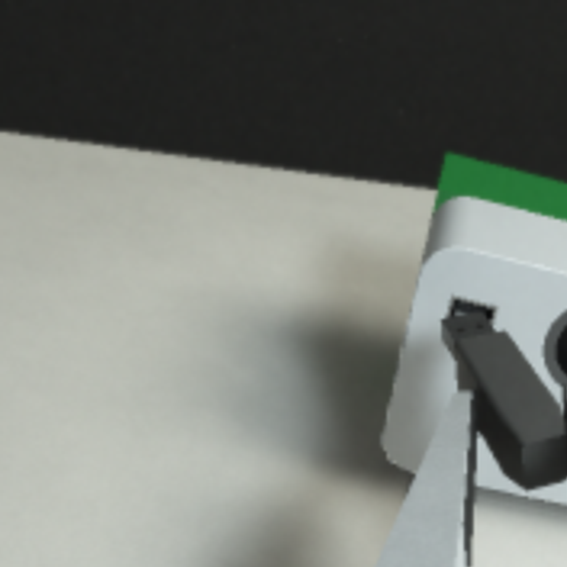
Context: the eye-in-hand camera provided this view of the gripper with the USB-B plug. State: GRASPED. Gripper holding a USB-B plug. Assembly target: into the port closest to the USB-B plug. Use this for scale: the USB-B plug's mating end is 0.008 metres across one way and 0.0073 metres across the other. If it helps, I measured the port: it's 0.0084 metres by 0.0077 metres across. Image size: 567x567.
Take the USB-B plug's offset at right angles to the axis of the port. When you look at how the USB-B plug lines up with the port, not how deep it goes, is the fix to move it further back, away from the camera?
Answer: Yes
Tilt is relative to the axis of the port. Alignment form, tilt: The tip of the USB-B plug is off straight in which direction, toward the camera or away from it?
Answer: The tip is off straight by 4.0° toward the camera.
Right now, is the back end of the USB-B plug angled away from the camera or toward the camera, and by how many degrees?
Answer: Away from the camera, 4.0 degrees
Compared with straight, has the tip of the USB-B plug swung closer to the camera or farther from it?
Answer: closer
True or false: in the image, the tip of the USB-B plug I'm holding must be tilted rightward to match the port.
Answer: True
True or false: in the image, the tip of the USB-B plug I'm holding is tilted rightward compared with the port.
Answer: False
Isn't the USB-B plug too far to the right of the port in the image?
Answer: No
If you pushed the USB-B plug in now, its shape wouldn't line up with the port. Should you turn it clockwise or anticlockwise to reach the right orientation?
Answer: Turn it clockwise.
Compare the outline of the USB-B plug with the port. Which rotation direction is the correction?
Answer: Clockwise
